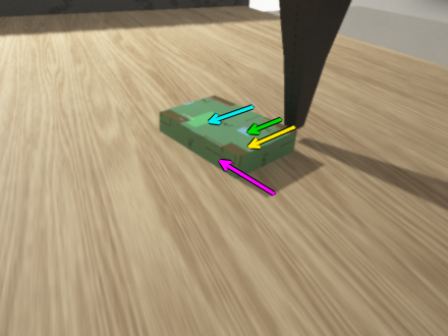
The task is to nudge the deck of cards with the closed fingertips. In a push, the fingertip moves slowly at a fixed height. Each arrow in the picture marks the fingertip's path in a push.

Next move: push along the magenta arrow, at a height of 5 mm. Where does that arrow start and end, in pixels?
From (273, 193) to (221, 161)

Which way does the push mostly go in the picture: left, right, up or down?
left

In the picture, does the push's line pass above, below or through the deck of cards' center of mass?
Below it

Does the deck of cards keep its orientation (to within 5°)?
No
